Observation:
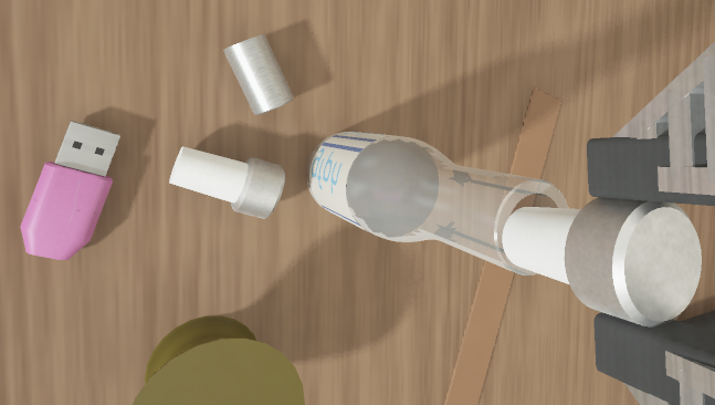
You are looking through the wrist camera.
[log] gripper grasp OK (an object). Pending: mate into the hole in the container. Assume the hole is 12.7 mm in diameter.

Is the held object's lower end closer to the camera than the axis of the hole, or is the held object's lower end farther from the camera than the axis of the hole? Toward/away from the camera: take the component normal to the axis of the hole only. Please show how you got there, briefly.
Tip at (527, 237), hole at (535, 227)
Gap along the axis ≈ 0.6 mm
Pushed straight in, it lands at (524, 236)
Its miss has a component of 7.4 px closer to the camera
Scale that way ≈ 4.26 px/mm
Offset = 7.4 / 4.26 = 1.7 mm
Final answer: closer
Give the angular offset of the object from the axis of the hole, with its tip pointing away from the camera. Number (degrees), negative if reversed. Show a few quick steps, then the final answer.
Tip at (527, 237)
20 mm back along its center line: (612, 253)
If it were straight, that would be at (613, 264)
The difference has a component of 4.1 px closer to the camera
At about 4.74 px/mm, that's 4.1 / 4.74 = 0.9 mm
Its back end leans asin(0.9 / 20) = 3° that way, so its tip points farther from the camera
Final answer: 3
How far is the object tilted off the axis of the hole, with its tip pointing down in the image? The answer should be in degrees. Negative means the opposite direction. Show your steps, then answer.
Tip at (527, 237)
20 mm back along its center line: (612, 253)
If it were straight, that would be at (613, 264)
The difference has a component of 10.2 px up in the image
At about 6.87 px/mm, that's 10.2 / 6.87 = 1.5 mm
Its back end leans asin(1.5 / 20) = 4° that way, so its tip points down in the image
Final answer: 4
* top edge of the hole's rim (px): (544, 194)
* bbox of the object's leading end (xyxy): [502, 206, 550, 267]
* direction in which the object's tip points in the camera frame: [-0.47, 0.02, 0.88]
